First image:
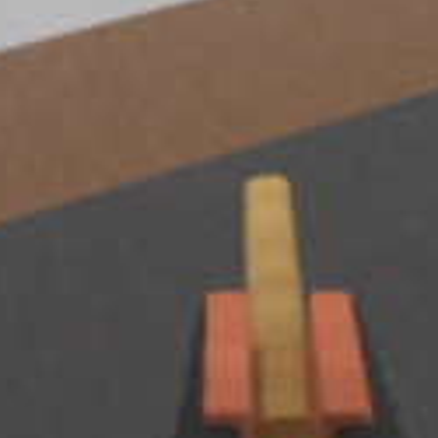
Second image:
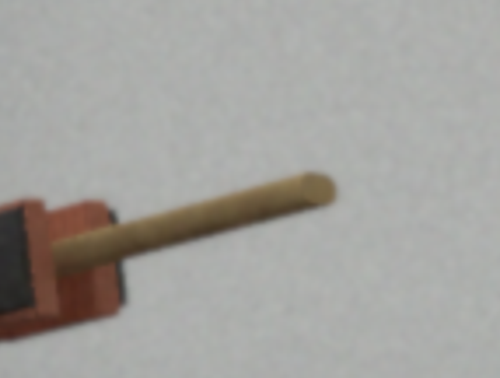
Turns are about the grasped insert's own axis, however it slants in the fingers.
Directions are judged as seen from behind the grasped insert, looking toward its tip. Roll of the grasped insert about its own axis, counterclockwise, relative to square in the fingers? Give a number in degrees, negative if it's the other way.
7
